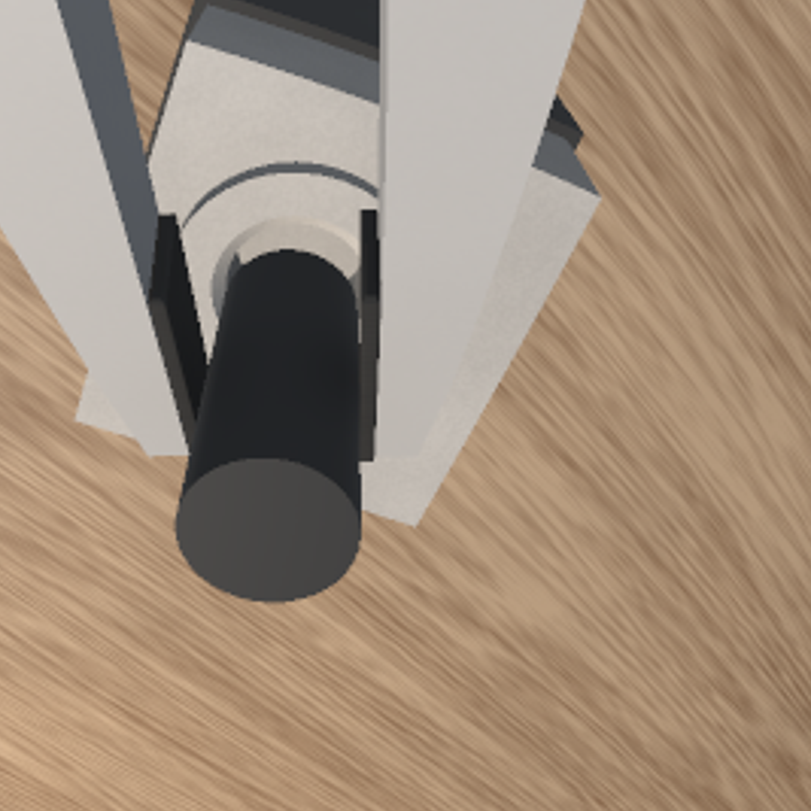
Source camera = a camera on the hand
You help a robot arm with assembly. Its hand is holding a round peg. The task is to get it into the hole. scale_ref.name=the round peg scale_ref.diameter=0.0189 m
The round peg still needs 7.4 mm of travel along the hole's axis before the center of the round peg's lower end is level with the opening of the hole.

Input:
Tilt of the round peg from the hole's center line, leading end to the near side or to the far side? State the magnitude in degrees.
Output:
1° to the far side

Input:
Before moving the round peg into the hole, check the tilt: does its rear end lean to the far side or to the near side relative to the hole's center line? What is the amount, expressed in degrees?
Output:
1° to the near side

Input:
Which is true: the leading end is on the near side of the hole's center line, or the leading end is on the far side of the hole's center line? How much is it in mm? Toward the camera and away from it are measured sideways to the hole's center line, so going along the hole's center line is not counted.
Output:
1.2 mm to the near side

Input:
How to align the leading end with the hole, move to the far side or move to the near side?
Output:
Far side

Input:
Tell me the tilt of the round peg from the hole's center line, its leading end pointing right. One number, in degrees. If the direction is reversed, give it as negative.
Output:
0

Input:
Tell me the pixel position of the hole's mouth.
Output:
(296, 294)

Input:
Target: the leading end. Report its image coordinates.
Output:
(290, 310)

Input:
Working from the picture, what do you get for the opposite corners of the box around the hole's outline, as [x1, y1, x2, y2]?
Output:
[225, 229, 368, 355]

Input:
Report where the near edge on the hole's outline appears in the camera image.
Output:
(301, 229)

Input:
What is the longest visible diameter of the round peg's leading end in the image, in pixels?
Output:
134

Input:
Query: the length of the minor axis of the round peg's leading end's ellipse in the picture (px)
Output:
117

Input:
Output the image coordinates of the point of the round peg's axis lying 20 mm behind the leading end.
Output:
(283, 382)

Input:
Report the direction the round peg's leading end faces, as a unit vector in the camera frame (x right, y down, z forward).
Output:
[0.11, -0.68, 0.73]

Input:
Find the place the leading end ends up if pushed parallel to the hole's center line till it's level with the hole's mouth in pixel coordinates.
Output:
(292, 286)
